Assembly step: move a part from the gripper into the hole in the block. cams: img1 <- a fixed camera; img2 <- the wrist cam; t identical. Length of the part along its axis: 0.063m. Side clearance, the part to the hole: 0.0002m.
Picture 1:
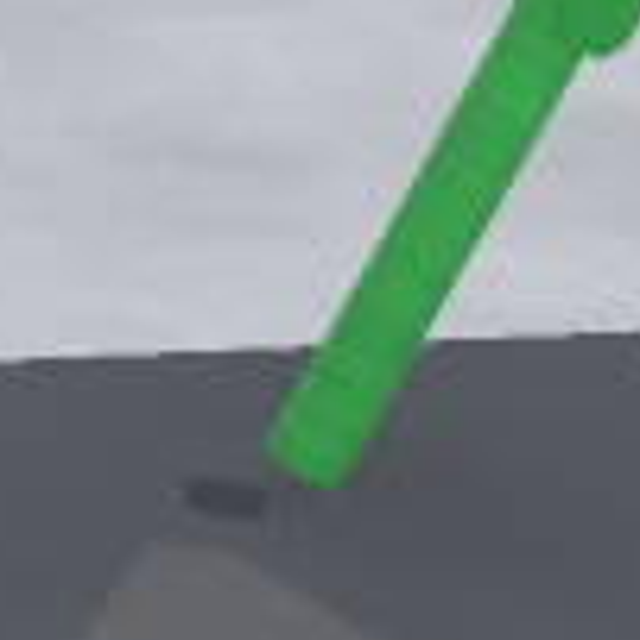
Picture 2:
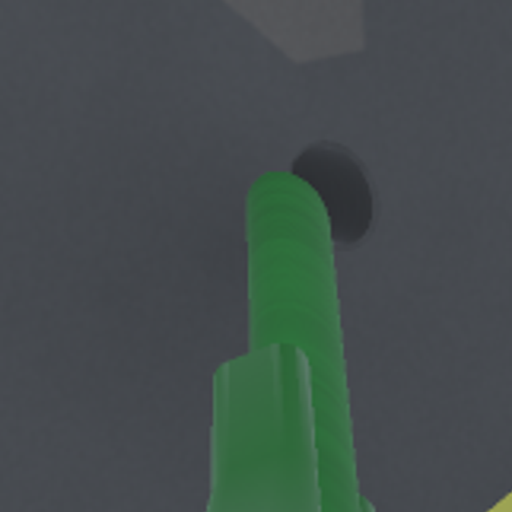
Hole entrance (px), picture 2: (334, 196)
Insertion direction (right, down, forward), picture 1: [-0.06, 0.93, 0.37]
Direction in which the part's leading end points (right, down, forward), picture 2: [0.00, -0.46, 0.89]

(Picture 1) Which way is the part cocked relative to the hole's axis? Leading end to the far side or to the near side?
Near side

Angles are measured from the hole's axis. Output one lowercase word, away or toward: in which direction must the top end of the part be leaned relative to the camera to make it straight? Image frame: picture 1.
toward
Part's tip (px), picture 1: (300, 469)

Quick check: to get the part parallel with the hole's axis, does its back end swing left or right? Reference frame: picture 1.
Left

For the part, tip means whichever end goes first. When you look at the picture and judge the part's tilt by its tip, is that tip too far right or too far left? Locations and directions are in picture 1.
The tip is too far left.
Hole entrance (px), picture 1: (227, 495)
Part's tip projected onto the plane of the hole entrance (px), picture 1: (297, 501)
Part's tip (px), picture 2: (288, 216)
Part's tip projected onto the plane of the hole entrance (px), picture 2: (275, 213)

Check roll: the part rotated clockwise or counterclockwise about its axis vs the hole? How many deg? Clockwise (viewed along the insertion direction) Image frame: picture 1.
3.2° clockwise

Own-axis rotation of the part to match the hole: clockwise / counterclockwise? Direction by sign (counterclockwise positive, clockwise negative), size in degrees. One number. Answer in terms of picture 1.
+3.2

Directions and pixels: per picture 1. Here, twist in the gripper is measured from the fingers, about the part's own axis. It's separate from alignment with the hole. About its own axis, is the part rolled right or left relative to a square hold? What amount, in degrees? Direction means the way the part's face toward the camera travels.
5.5° right
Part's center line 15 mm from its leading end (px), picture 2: (292, 287)
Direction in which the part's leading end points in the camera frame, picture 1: [-0.48, 0.86, 0.16]
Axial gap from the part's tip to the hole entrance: 3 mm
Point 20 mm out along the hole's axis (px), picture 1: (245, 264)
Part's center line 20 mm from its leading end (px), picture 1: (420, 256)

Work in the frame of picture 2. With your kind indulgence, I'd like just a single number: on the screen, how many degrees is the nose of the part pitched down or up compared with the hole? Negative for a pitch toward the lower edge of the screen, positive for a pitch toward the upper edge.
+20.8°

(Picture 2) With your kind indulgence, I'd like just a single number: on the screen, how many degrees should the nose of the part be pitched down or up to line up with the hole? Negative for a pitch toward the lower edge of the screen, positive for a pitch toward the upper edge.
-20.8°

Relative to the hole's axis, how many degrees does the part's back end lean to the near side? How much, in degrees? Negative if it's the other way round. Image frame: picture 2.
+17.5
